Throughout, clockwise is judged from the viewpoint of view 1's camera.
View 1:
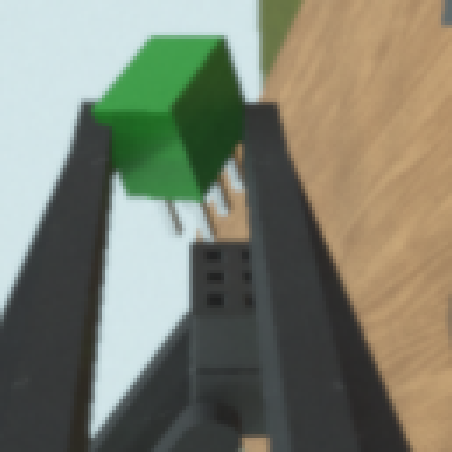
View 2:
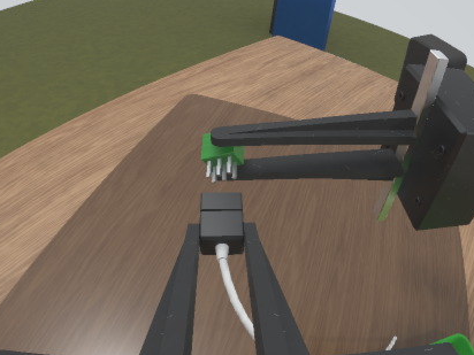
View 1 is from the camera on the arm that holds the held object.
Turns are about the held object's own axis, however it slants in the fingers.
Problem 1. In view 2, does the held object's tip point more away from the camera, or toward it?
Toward

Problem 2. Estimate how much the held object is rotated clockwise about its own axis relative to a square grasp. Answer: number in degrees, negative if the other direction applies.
+25.8

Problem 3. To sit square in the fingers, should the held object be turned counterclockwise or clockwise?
Counterclockwise
